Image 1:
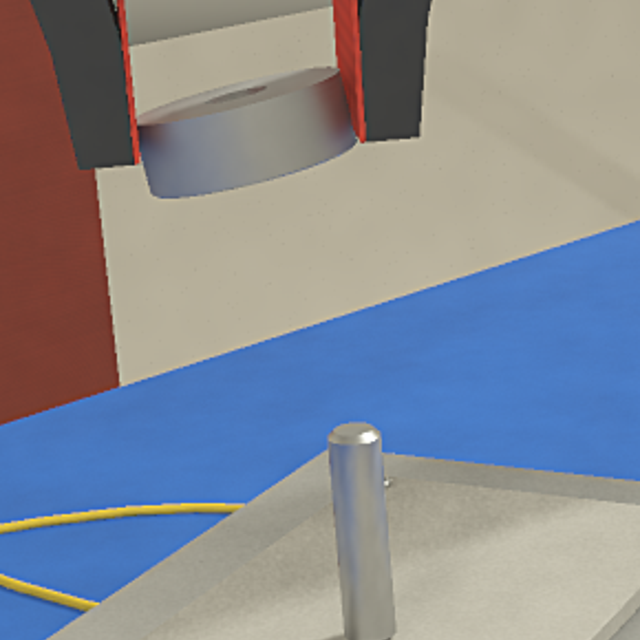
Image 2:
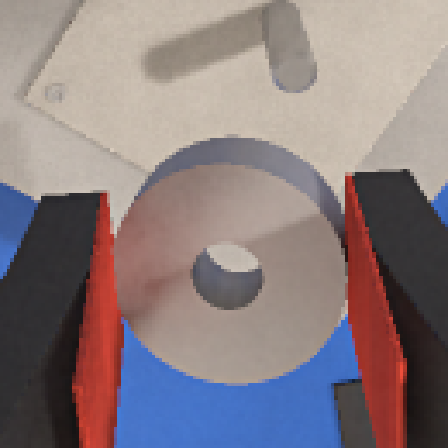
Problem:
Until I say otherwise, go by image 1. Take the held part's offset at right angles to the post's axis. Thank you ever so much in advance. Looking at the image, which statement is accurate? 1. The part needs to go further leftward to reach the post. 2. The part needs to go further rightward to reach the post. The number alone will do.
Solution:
2
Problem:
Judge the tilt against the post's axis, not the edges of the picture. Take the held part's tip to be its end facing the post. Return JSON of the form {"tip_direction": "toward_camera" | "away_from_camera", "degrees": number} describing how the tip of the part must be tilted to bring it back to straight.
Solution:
{"tip_direction": "away_from_camera", "degrees": 3}
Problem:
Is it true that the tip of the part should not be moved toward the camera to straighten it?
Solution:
Yes
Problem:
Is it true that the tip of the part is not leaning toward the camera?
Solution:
No
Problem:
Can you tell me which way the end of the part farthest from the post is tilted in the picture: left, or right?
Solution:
Left
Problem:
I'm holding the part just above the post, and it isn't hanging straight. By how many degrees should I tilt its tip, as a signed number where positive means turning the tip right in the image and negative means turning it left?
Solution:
-9°
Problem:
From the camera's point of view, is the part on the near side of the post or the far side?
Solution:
The near side.
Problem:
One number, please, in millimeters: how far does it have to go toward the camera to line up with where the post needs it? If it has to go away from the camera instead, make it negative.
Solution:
-9.4 mm
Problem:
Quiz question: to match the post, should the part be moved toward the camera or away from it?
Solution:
Away from it
